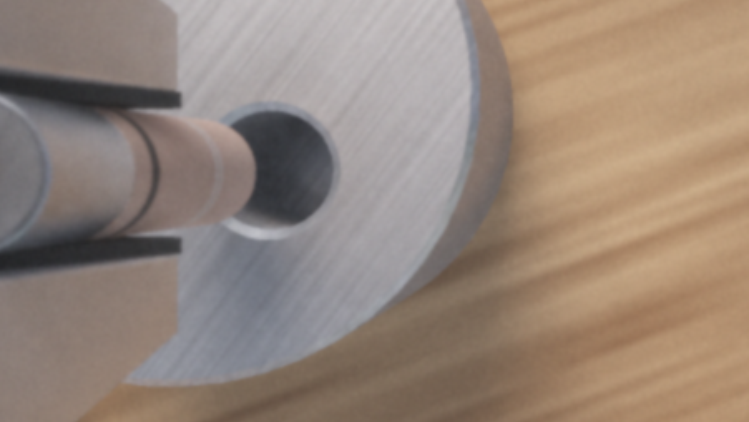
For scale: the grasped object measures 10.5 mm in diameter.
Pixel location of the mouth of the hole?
(269, 170)

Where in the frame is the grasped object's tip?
(202, 172)

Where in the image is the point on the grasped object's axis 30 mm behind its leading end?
(63, 172)

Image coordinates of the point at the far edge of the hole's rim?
(206, 170)

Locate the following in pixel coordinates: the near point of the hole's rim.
(331, 170)

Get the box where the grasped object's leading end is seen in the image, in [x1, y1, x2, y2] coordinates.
[149, 122, 254, 223]

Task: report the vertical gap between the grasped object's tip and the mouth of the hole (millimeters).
8.7 mm

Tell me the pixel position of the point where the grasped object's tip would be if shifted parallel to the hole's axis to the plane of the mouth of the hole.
(230, 172)

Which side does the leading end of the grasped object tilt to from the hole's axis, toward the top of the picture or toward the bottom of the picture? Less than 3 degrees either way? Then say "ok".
ok

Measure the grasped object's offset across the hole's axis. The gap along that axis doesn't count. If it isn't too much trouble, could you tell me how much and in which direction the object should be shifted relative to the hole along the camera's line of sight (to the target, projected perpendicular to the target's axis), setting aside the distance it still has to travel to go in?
4.0 mm toward the camera

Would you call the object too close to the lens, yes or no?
No

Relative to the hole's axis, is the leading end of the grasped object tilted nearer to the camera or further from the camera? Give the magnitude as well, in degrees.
0 degrees
